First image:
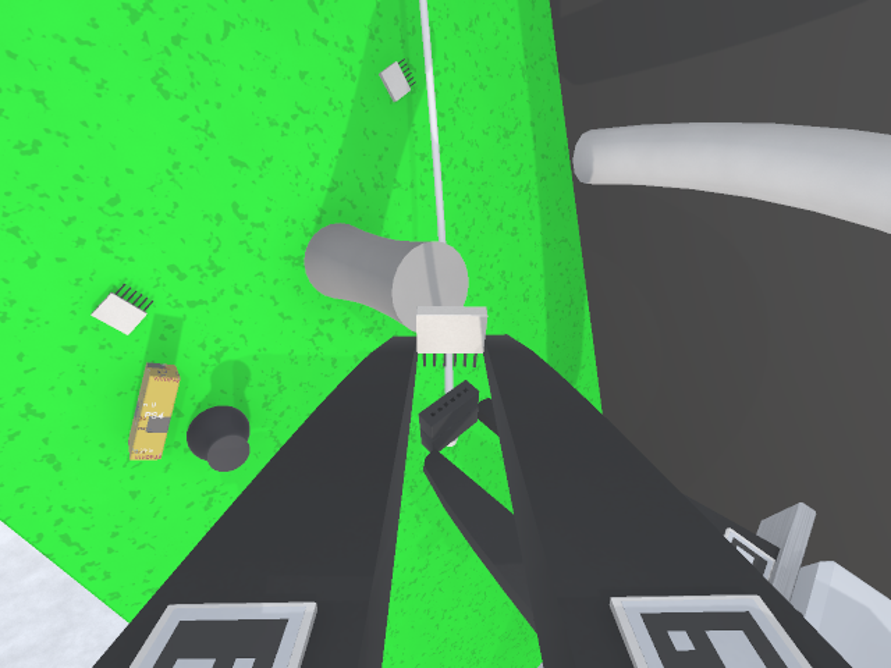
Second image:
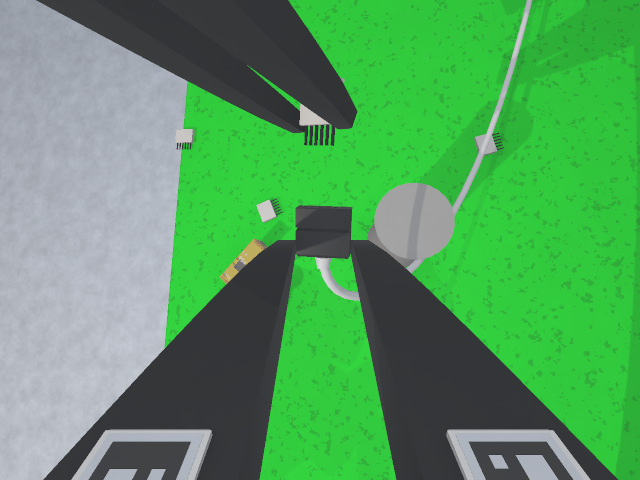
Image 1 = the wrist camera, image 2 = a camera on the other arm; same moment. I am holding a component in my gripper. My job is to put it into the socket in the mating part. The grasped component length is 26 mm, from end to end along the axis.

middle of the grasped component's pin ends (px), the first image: [449, 365]
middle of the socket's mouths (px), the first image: [449, 401]
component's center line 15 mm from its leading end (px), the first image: [450, 335]
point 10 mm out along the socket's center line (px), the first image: [449, 386]
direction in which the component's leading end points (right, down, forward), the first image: [-0.02, 0.72, 0.70]
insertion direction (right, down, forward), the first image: [0.01, 0.70, 0.71]
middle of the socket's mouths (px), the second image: [324, 207]
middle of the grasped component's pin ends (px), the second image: [318, 145]
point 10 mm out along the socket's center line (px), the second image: [324, 185]
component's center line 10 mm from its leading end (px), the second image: [319, 121]
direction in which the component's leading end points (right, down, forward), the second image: [-0.05, 0.96, 0.26]
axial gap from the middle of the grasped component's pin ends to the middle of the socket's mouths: 27.6 mm
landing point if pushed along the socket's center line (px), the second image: [317, 207]
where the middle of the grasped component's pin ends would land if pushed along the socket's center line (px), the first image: [449, 410]
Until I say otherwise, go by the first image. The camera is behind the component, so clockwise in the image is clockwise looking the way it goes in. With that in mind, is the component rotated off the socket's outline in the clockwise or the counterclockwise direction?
It's rotated off in the clockwise direction.
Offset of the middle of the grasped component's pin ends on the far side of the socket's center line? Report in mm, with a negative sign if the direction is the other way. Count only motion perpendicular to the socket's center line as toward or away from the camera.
-4.3
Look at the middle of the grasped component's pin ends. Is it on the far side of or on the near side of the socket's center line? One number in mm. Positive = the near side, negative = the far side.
+4.3
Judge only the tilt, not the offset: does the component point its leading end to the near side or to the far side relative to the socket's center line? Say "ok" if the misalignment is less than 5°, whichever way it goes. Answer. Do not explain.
ok
